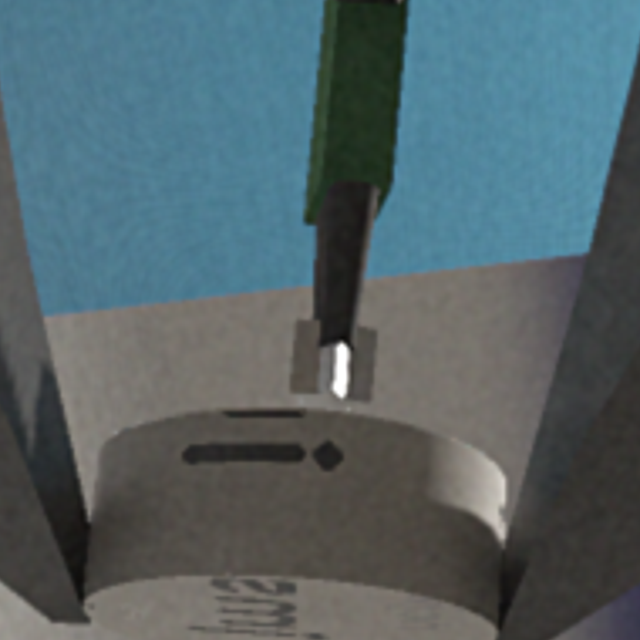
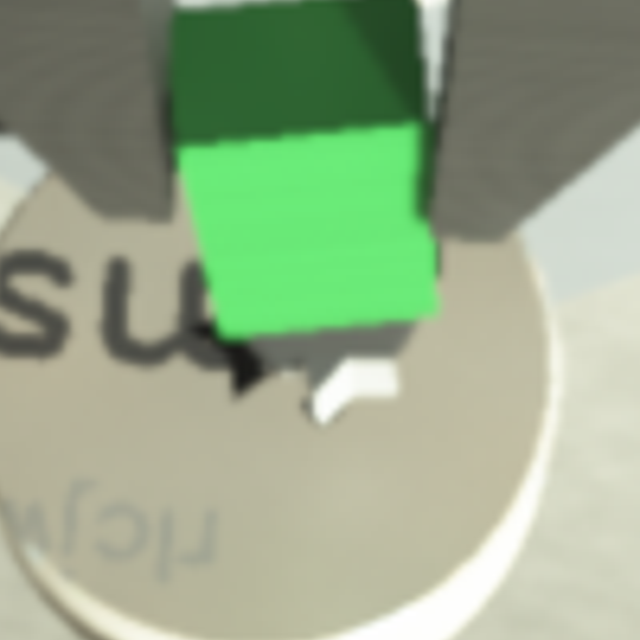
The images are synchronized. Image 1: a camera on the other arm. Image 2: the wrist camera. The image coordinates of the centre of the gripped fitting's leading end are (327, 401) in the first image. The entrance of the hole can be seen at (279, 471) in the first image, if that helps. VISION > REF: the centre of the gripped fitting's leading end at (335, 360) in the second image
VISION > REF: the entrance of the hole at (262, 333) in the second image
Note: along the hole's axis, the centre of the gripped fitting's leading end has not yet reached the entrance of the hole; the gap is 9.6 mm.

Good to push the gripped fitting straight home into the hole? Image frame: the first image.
No. Tilt the gripped fitting's back end 2.5° to the far side, pivoting on its tip. Turn it 8.8° clockwise, as seen from its back end. Move the gripped fitting 4.5 mm left and 5.1 mm to the near side. Then guide it straight in.
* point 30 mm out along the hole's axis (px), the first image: (299, 196)
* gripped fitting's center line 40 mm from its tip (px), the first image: (361, 45)
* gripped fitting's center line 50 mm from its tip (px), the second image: (303, 110)
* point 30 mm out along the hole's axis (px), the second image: (258, 191)
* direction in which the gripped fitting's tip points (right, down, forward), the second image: [0.07, 0.25, 0.96]
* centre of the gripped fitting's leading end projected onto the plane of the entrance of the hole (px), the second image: (333, 399)
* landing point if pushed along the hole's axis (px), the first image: (321, 488)

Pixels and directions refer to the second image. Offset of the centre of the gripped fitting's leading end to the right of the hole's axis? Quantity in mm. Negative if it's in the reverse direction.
4.9

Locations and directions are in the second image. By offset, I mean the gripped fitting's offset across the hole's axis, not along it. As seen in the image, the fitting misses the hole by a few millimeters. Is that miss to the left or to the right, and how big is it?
To the right, 4.9 mm
